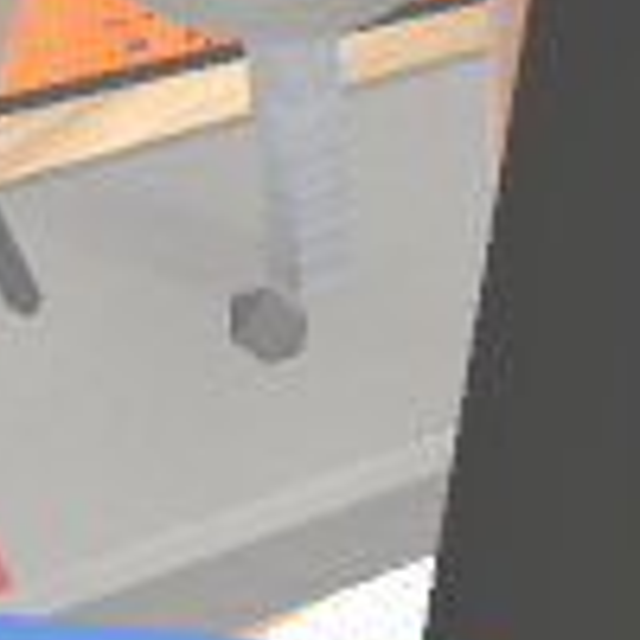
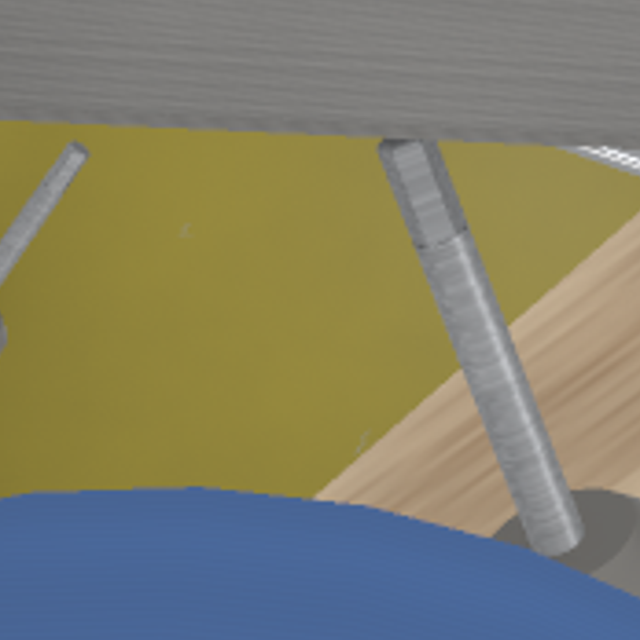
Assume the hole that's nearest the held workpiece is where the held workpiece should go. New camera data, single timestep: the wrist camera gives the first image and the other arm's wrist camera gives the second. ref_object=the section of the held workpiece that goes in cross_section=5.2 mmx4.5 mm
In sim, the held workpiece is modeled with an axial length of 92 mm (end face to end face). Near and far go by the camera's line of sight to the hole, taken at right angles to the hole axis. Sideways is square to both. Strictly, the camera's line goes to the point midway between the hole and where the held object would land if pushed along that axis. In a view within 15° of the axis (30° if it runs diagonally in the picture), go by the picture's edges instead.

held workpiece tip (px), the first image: x=309, y=264
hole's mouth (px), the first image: x=267, y=324
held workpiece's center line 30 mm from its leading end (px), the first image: x=289, y=16
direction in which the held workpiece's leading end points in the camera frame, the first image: [-0.01, 0.61, 0.79]
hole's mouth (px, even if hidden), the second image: x=432, y=104
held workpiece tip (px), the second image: x=402, y=134
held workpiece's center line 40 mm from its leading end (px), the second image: x=548, y=512
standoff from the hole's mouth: 3 mm
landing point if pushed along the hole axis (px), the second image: x=403, y=98
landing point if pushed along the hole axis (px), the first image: x=291, y=293
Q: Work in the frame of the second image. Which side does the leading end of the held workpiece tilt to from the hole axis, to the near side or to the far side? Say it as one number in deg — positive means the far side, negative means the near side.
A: -3
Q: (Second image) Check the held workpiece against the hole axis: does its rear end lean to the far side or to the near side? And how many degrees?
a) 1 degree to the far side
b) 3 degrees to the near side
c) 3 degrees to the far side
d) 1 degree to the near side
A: c
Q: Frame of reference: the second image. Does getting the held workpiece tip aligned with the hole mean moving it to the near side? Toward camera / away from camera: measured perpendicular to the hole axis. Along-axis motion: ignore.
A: yes
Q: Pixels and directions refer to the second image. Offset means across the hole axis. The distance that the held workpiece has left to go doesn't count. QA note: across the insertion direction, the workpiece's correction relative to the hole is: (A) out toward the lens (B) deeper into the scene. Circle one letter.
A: A
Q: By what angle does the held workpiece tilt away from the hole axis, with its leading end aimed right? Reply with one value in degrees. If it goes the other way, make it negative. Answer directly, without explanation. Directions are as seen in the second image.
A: -22
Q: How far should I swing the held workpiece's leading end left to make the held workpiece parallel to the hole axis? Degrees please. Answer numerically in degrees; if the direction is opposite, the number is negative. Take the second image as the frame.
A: -22
